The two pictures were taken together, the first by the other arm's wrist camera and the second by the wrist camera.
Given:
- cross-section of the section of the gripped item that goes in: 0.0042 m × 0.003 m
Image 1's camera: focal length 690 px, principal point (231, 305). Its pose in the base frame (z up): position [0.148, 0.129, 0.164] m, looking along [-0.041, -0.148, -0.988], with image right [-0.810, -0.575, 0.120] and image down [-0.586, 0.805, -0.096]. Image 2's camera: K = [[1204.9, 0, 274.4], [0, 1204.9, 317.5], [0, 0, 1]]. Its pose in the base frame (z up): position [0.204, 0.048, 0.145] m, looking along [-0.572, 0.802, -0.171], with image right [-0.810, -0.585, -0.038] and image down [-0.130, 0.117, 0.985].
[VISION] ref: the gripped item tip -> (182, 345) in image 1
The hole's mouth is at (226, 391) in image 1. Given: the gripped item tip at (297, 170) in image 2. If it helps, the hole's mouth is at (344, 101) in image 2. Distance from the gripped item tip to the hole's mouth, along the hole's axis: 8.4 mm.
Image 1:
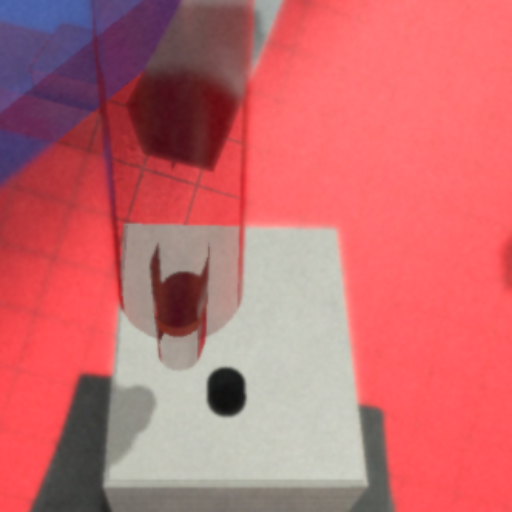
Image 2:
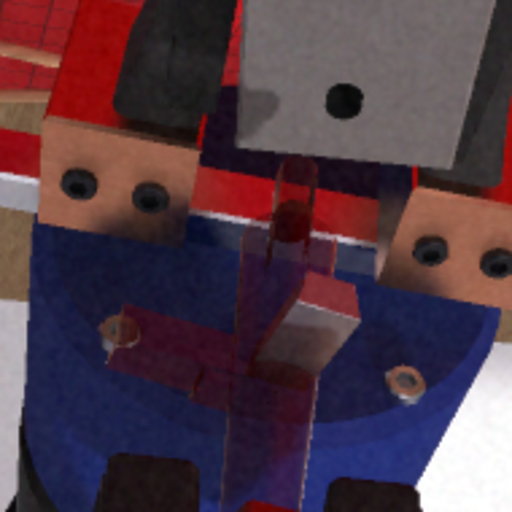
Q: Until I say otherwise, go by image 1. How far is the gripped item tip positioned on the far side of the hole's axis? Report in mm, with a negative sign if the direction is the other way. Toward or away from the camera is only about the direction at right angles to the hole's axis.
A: 0
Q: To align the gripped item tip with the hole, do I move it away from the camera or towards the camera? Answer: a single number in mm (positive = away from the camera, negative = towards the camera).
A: 0
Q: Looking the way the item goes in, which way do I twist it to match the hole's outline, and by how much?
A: Counterclockwise, 18°
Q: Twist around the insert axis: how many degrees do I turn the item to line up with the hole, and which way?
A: 18°, counterclockwise
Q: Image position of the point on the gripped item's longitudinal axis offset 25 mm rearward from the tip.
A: (173, 44)
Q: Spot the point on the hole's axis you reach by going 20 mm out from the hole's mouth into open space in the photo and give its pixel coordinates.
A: (243, 247)
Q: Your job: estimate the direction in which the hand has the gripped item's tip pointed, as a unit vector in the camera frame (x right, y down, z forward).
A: [-0.05, 0.52, 0.86]
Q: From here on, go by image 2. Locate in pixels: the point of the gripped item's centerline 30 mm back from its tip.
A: (261, 492)
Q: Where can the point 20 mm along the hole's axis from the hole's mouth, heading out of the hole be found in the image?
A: (330, 285)
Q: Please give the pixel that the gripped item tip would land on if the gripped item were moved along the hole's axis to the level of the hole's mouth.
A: (304, 99)
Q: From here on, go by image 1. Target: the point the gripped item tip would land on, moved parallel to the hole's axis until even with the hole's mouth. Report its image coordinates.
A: (183, 393)
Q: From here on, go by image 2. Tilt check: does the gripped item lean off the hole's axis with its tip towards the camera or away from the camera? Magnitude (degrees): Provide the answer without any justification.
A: 0°
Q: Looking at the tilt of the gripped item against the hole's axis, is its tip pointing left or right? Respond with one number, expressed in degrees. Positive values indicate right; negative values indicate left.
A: 0
